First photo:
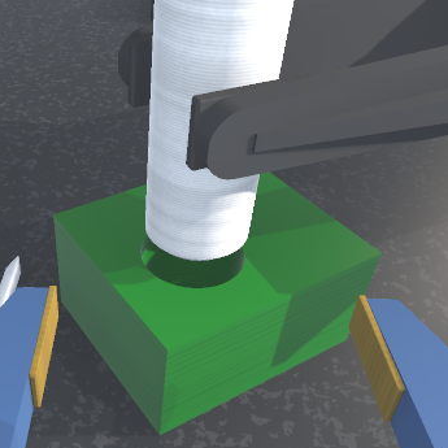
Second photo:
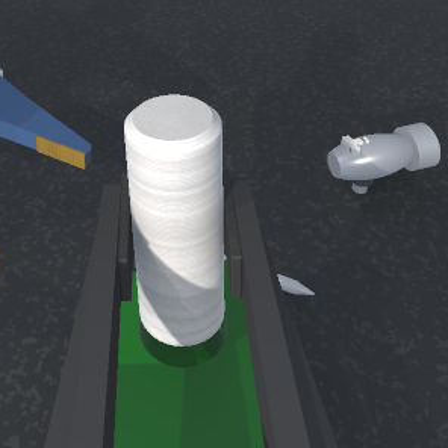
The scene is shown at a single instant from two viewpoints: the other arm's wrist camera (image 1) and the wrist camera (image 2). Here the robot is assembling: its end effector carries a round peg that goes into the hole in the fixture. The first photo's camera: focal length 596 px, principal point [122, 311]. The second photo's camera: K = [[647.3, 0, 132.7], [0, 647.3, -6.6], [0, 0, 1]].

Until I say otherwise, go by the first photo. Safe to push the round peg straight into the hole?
Yes. It's lined up and straight, so slide it straight in.
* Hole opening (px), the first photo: [192, 252]
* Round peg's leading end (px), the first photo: [195, 233]
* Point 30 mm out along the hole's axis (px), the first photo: [207, 124]
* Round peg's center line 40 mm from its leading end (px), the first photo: [218, 38]
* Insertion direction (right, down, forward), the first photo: [-0.01, 0.70, 0.71]
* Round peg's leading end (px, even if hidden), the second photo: [182, 314]
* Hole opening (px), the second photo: [182, 327]
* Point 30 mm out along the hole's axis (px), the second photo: [177, 238]
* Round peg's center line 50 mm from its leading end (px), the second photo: [174, 153]
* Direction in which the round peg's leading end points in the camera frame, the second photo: [0.07, 0.92, 0.39]
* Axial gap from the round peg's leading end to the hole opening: 0.005 m
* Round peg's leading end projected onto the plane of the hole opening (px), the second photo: [182, 328]
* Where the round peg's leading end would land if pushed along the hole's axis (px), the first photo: [193, 252]
